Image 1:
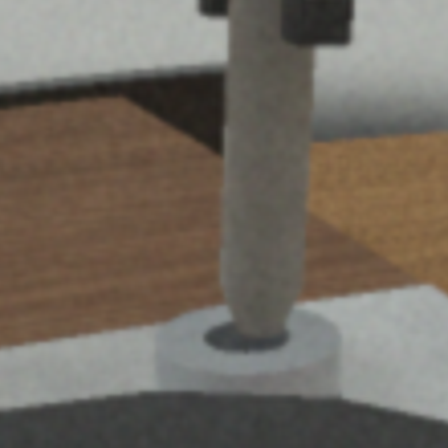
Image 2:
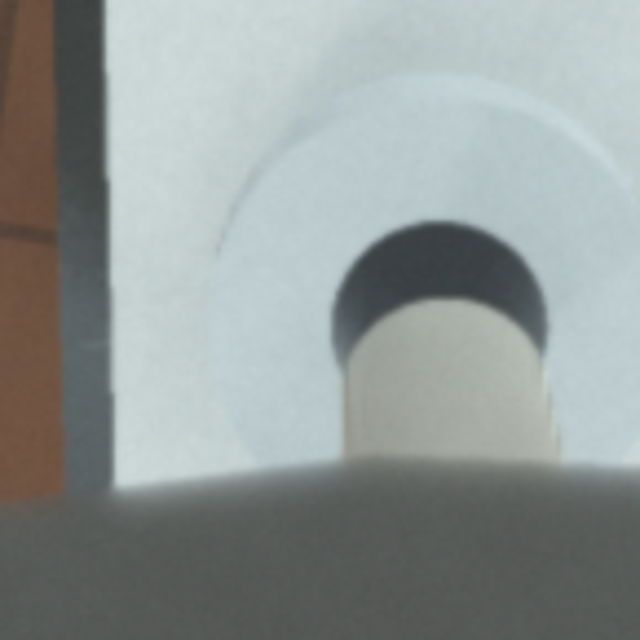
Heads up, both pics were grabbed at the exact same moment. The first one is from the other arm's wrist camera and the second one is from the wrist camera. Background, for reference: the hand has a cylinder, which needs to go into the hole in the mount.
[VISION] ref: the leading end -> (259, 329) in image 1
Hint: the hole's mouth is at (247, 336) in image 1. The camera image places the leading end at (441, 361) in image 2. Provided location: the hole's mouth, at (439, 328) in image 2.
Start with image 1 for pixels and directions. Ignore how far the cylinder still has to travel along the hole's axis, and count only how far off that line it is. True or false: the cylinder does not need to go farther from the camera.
True
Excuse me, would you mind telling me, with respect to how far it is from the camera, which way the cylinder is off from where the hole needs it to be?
Too far from the camera
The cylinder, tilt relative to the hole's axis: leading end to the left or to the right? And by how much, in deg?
Left, 4°
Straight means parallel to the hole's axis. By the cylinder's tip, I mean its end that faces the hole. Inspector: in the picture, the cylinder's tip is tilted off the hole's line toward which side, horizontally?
Left
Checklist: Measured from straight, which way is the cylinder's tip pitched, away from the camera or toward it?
The tip is pitched 2° toward the camera.
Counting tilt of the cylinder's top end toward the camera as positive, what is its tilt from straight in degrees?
-2°
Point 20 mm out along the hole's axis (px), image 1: (244, 196)
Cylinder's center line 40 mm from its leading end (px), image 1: (272, 39)
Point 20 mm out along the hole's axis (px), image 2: (448, 419)
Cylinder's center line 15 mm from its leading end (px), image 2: (449, 451)
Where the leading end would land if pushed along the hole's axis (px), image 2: (440, 358)
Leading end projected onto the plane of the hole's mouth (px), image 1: (259, 334)
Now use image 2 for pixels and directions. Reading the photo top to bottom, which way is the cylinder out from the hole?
Toward the bottom
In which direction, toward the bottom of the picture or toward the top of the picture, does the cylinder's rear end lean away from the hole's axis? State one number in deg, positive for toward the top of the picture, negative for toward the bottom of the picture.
-4
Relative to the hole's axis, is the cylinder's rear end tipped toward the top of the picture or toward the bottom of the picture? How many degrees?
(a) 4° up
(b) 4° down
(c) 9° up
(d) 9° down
b
